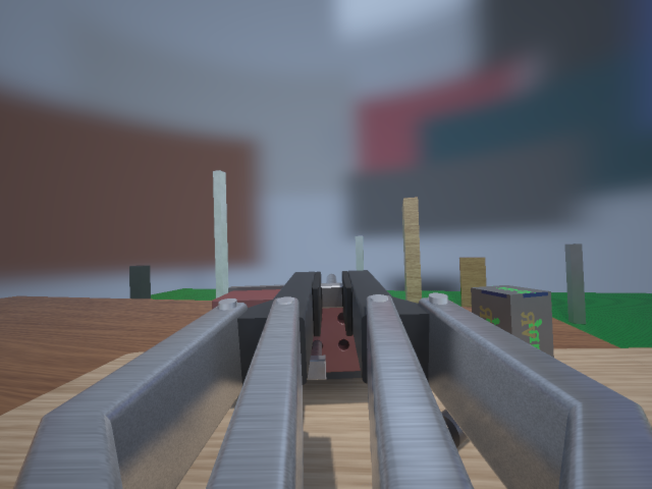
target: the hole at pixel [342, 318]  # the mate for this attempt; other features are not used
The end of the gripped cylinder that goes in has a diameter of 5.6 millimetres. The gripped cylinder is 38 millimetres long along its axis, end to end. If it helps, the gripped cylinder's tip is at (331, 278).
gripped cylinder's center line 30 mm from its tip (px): (332, 292)
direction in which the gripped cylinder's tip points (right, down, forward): [0.01, -0.07, 1.00]
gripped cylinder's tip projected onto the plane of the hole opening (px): (331, 277)
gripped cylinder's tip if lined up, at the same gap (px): (343, 321)
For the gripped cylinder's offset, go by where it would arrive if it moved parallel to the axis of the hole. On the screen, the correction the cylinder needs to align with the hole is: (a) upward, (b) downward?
(b) downward
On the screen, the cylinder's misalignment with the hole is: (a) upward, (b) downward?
(a) upward
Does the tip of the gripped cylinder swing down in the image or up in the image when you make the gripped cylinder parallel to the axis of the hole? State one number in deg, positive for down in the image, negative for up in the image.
5
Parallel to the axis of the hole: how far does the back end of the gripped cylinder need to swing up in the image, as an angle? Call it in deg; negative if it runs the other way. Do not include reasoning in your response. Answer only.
5
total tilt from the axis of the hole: 5°
